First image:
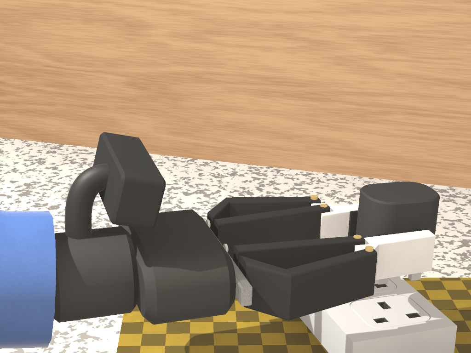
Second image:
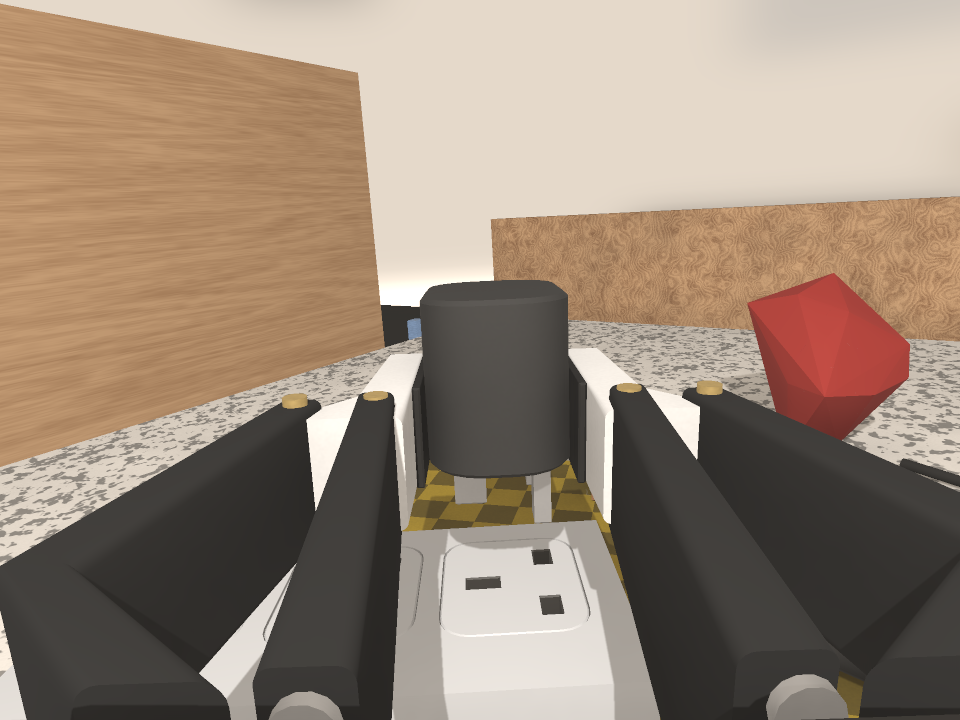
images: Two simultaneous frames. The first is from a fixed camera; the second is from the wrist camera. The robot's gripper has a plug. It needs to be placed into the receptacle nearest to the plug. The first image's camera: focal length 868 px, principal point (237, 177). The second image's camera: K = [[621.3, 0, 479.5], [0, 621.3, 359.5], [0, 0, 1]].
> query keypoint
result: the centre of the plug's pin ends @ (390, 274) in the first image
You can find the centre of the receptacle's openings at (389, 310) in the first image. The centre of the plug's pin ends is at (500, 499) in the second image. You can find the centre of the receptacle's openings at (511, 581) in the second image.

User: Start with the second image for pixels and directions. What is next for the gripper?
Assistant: Shift the plug 1.7 mm right and 0.6 mm away from the camera. Then push it straight in.

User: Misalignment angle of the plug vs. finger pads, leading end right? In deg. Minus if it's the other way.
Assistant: 0.8

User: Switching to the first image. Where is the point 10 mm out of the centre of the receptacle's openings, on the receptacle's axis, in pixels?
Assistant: (390, 296)

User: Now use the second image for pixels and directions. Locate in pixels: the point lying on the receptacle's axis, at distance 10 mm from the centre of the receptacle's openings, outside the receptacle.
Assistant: (509, 547)

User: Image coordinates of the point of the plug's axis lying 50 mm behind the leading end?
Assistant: (492, 307)

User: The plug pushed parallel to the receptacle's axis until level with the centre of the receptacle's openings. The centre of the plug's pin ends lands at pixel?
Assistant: (504, 582)

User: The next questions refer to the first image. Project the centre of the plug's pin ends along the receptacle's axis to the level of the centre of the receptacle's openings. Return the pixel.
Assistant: (387, 309)

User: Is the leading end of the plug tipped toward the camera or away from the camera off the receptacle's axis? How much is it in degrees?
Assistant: Away, 0.1 degrees
